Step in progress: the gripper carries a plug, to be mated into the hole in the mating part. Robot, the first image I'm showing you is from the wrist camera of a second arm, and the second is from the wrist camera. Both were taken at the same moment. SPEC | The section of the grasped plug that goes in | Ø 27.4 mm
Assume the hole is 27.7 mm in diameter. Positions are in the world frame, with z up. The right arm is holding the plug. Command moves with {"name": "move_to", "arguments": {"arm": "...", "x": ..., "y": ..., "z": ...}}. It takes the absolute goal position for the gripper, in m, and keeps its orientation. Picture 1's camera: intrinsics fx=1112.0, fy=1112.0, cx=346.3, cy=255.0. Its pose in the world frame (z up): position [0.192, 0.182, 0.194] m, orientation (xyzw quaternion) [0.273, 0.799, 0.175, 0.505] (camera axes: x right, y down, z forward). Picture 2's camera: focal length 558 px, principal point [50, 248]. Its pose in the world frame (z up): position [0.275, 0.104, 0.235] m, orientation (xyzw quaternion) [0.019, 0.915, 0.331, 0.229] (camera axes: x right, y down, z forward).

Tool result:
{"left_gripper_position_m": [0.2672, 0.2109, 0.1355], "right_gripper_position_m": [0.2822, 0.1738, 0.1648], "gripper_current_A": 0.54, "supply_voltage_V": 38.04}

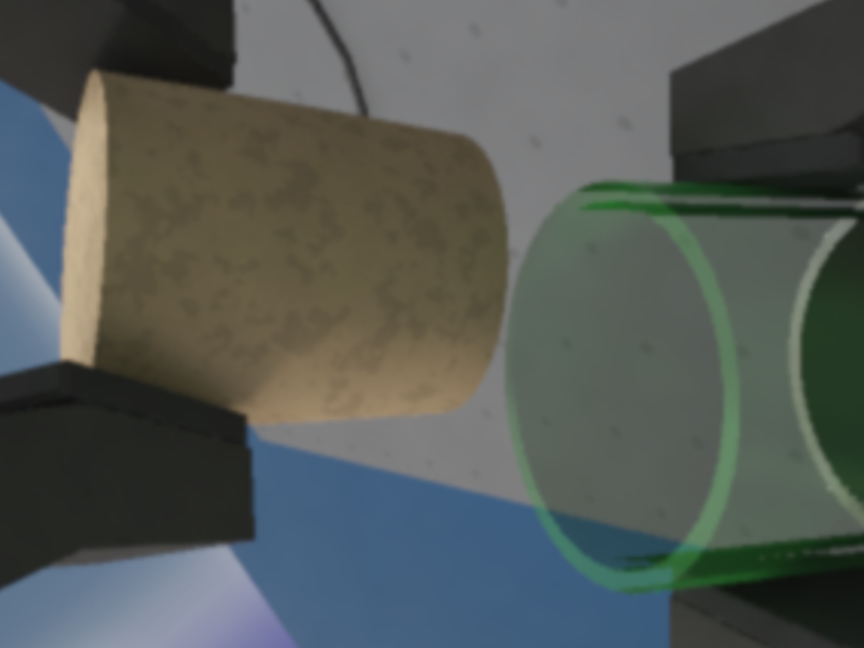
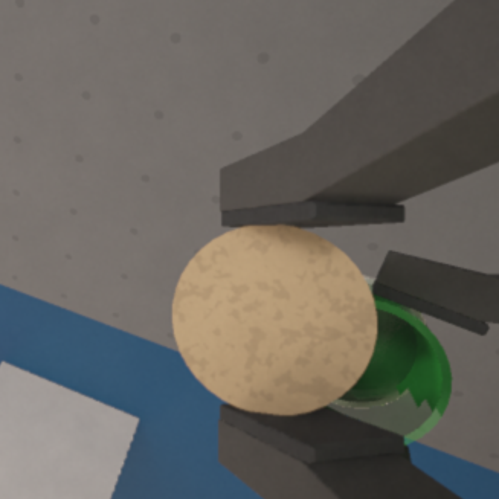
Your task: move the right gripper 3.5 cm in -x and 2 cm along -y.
{"name": "move_to", "arguments": {"arm": "right", "x": 0.2472, "y": 0.1538, "z": 0.1648}}
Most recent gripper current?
0.54 A
